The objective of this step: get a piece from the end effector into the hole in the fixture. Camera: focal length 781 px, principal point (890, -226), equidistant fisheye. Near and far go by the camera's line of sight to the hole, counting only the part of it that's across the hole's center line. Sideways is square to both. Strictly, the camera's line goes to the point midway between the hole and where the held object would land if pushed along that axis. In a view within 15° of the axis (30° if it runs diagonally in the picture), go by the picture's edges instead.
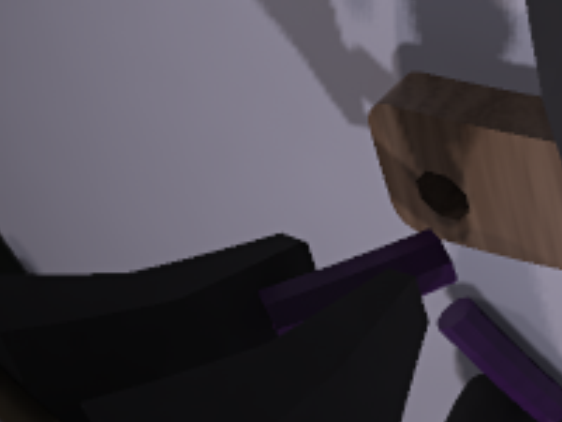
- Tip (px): (442, 255)
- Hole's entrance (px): (442, 196)
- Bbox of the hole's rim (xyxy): [416, 171, 469, 220]
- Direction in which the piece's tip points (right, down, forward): [0.56, -0.07, 0.83]
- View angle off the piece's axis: 77 deg
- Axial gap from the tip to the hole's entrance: 4.8 mm
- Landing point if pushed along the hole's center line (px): (456, 235)
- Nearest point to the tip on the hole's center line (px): (427, 216)
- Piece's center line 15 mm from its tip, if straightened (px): (394, 326)
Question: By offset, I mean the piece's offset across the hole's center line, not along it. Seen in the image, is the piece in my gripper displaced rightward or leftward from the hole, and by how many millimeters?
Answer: Rightward, 4.6 mm
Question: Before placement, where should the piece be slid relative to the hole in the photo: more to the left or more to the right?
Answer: It should be slid more to the left.
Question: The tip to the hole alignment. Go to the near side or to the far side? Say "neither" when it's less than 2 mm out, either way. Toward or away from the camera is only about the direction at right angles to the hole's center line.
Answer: Near side
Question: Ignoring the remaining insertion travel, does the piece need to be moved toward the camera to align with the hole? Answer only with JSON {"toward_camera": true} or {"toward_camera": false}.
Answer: {"toward_camera": true}
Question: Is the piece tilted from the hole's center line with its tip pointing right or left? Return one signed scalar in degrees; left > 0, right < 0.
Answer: -29
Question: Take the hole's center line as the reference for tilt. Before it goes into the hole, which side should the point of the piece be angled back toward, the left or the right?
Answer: It should be angled back toward the left.
